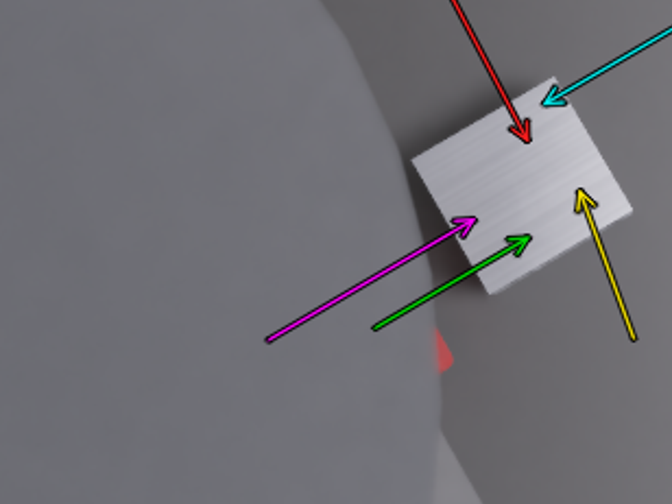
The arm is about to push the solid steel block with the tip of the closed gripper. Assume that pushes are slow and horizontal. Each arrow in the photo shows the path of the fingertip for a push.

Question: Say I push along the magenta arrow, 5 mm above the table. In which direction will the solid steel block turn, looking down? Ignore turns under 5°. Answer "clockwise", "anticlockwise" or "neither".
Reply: neither
